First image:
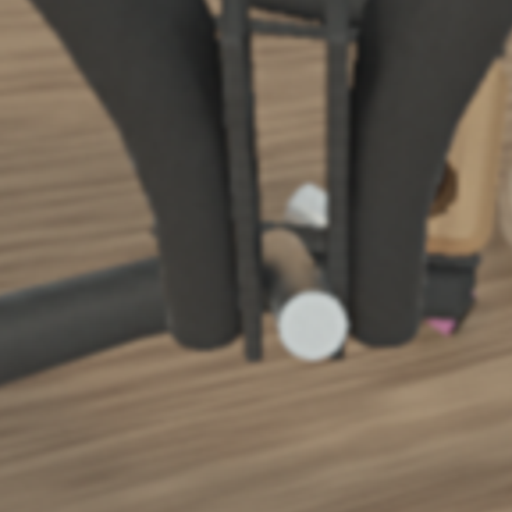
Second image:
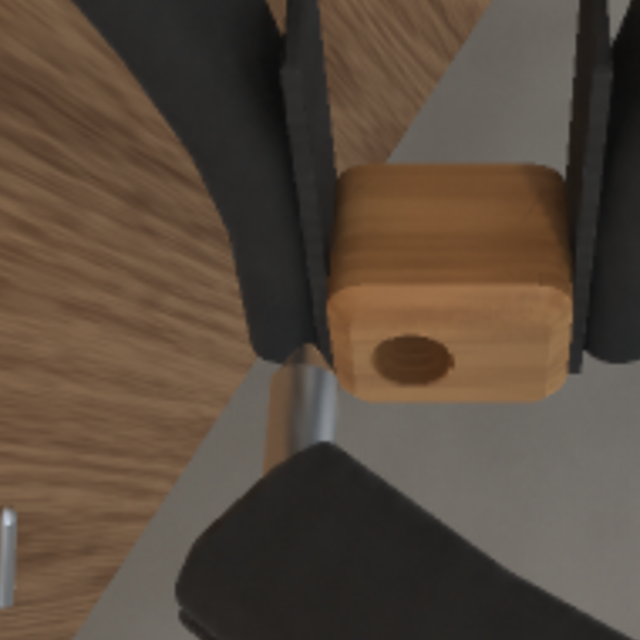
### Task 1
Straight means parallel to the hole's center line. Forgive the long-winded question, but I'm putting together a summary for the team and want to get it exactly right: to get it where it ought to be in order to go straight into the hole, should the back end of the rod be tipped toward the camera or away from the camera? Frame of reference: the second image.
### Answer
Toward
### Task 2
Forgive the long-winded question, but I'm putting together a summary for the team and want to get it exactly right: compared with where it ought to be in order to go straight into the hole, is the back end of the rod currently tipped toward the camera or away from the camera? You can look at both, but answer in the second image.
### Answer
Away
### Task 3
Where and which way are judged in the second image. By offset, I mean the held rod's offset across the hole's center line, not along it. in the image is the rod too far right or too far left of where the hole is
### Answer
too far left
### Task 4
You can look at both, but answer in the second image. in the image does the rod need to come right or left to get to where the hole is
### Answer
right
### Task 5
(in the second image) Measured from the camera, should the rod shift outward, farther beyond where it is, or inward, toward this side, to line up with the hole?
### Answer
Outward
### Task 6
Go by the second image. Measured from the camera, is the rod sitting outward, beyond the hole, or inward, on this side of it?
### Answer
Inward
